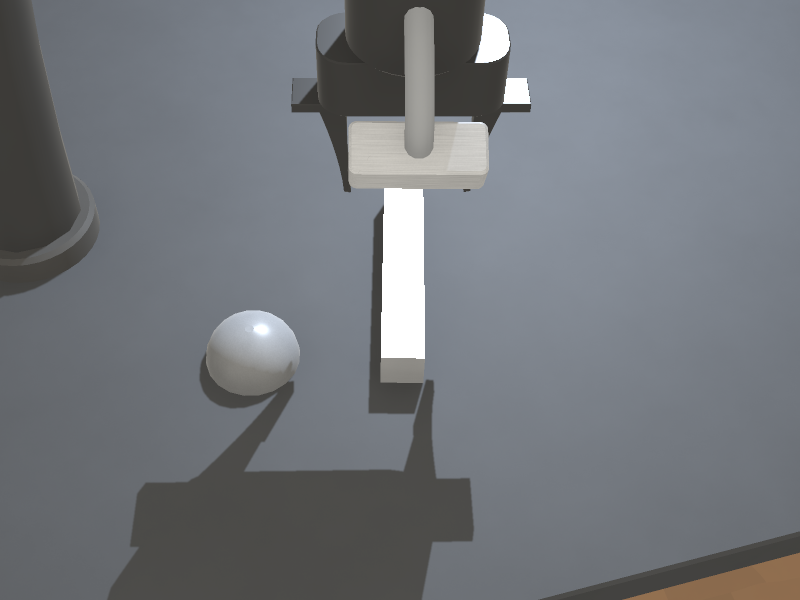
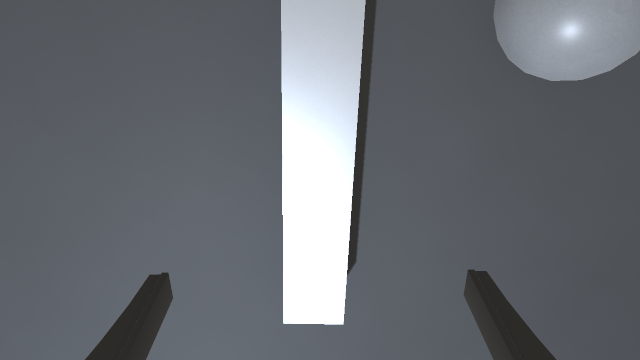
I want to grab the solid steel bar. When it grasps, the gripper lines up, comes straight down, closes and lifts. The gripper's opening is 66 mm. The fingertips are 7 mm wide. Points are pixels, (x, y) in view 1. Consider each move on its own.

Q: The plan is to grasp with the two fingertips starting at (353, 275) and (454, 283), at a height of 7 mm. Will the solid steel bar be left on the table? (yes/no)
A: no

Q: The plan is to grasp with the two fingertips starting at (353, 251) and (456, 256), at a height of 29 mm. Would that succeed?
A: No

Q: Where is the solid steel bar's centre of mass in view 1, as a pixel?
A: (402, 275)

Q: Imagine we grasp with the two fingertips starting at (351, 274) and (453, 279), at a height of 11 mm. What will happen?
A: It's held firmly, and lifts cleanly.

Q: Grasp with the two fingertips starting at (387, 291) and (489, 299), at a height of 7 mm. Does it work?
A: No.

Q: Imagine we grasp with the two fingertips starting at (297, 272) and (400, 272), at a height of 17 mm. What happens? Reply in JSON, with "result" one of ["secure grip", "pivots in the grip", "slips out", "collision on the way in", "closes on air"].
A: {"result": "collision on the way in"}
